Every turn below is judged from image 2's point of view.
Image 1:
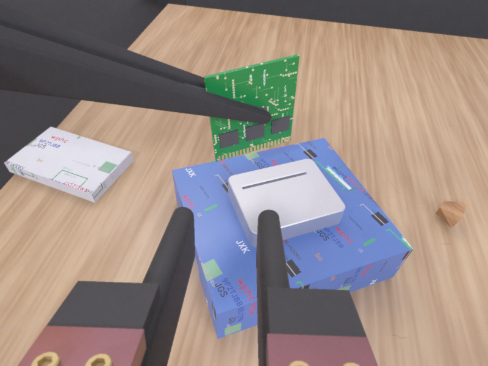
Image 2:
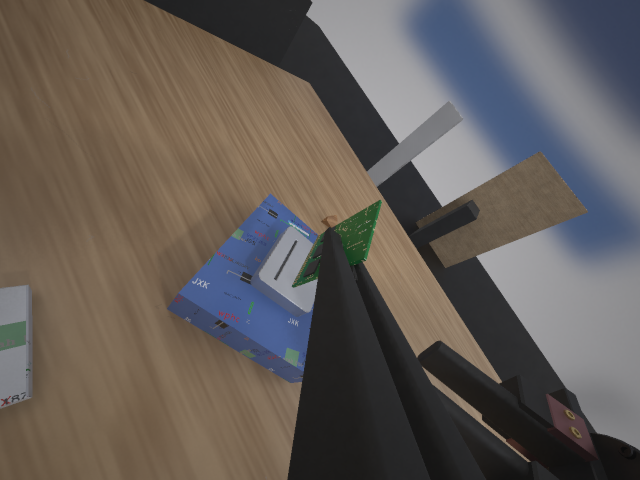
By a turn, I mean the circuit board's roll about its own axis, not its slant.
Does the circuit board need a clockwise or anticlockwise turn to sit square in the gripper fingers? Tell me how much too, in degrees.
0°
